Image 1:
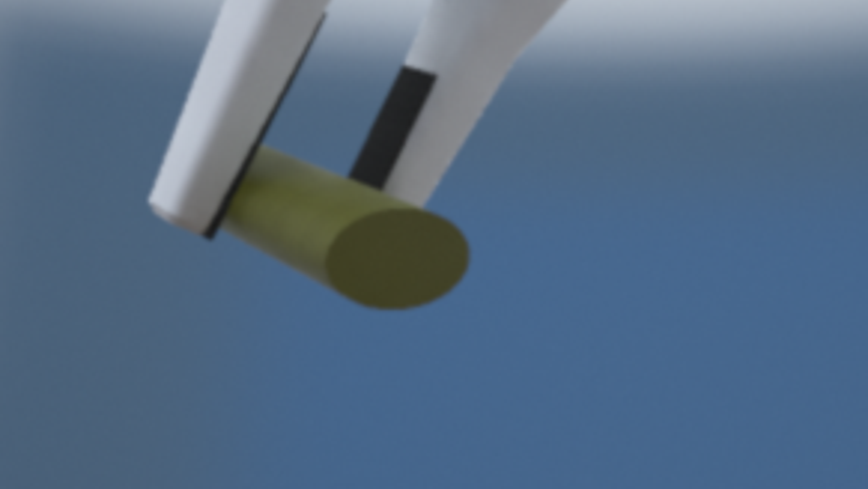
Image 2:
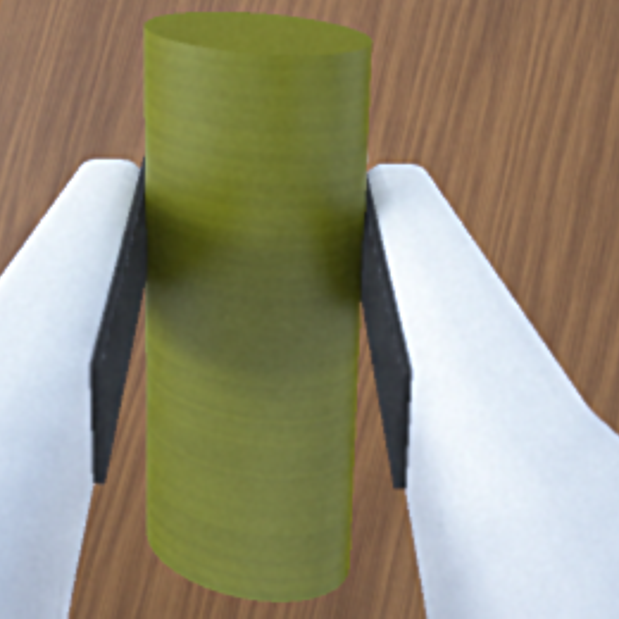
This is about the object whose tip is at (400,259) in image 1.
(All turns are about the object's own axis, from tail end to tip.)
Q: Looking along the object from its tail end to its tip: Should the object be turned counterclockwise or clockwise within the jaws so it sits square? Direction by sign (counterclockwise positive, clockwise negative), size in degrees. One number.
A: 19
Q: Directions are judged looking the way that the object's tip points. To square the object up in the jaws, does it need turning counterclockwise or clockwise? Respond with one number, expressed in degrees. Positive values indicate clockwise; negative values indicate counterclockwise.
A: -19
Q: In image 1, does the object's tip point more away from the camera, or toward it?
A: Toward
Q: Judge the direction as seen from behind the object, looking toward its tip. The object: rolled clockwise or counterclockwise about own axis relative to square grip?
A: Clockwise
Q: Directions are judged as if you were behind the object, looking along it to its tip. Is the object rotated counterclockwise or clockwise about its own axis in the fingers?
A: Clockwise
